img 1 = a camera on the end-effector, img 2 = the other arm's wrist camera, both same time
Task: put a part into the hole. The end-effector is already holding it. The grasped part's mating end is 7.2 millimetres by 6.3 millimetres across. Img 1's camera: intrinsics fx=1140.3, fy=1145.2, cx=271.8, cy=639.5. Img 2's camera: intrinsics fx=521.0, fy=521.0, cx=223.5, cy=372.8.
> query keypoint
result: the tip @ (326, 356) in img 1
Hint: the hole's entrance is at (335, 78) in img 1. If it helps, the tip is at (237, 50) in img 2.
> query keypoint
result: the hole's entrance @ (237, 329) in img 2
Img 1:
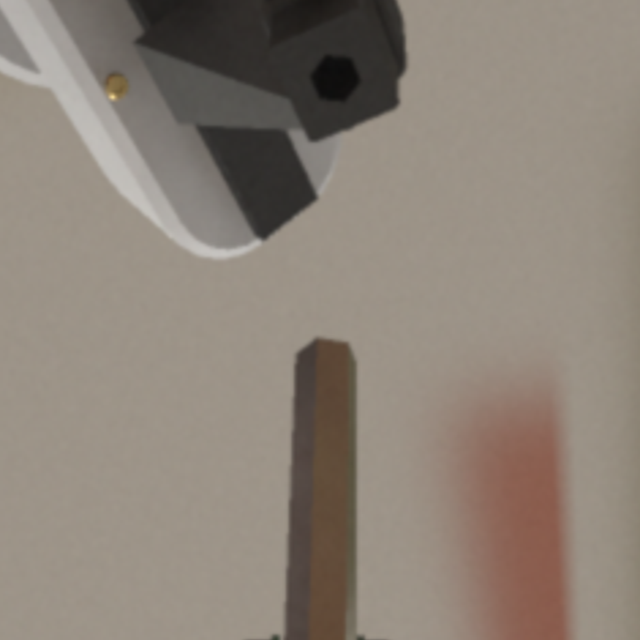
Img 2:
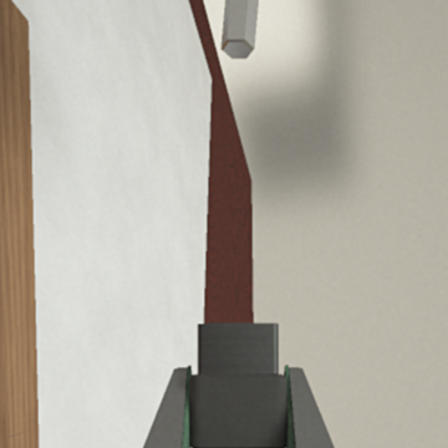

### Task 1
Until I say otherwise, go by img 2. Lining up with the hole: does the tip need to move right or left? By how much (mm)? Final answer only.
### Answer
0.0 mm
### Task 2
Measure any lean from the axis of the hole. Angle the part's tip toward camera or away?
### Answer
toward
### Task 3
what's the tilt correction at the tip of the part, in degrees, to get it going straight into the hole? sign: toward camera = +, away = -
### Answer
+3.2°
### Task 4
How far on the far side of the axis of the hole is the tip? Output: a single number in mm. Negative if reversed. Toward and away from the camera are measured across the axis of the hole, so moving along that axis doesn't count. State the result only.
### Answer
-1.4
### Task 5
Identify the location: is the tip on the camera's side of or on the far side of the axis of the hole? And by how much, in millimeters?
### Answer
1.4 mm to the camera's side
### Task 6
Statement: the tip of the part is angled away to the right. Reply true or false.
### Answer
false
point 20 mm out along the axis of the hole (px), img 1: (336, 158)
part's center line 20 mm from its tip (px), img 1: (323, 499)
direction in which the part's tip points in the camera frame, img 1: [0.04, -0.87, 0.49]
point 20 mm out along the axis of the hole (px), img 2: (237, 233)
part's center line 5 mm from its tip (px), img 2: (239, 27)
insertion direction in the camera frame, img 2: [0.00, 1.00, -0.07]
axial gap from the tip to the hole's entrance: 58.5 mm
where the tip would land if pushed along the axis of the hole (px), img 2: (238, 328)
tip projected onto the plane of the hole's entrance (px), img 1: (326, 83)
